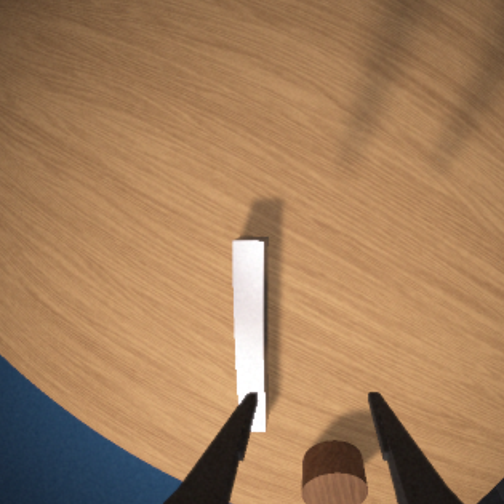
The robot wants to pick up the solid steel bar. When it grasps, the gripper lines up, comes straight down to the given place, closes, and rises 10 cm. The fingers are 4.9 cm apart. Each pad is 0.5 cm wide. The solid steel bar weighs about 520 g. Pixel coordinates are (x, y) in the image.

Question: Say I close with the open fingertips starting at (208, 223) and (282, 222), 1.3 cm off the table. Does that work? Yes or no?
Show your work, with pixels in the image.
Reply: Way in: clear.
Between the pads: nothing. They close 0.8 cm to the side of it.
Answer: No
